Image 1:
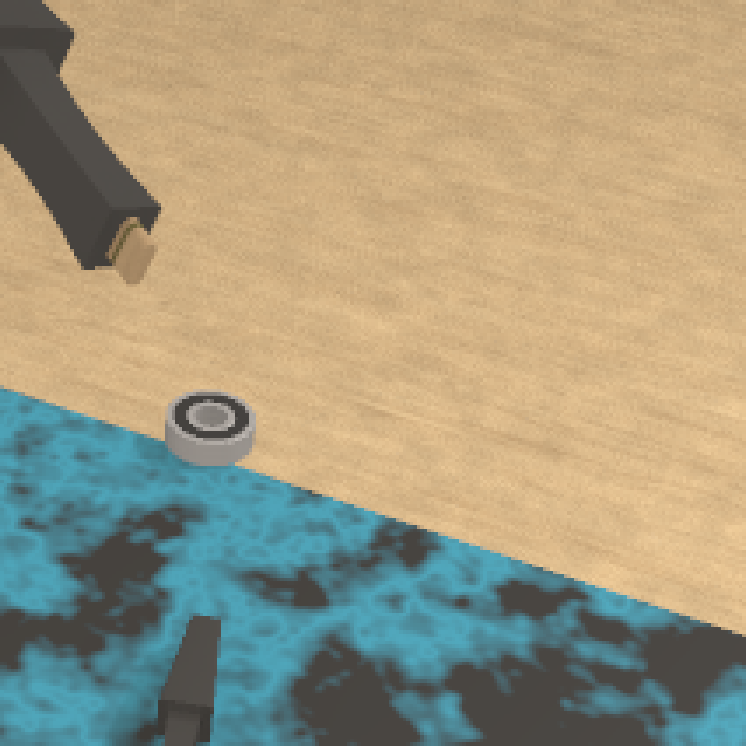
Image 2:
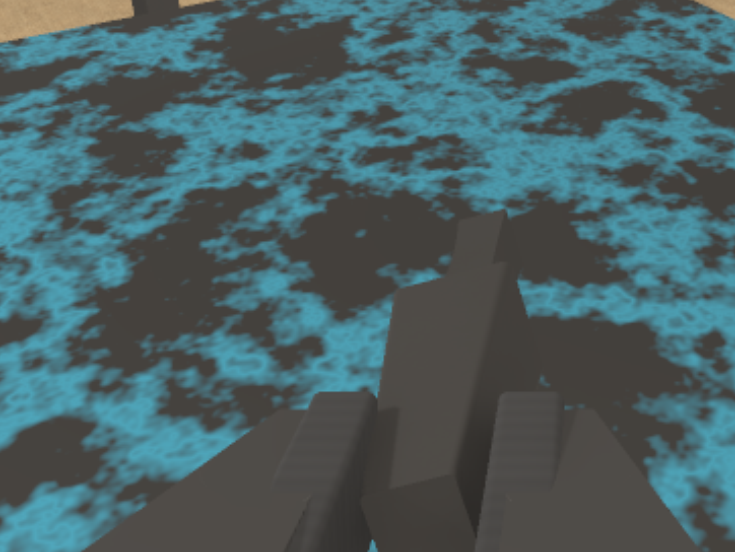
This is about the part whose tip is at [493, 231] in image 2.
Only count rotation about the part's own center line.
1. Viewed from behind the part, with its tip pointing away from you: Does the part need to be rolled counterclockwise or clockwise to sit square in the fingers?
Clockwise
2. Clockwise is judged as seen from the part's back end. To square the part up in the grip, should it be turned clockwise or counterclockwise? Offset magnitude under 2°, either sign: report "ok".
Clockwise
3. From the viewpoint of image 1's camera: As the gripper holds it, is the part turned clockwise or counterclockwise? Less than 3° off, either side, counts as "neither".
Clockwise
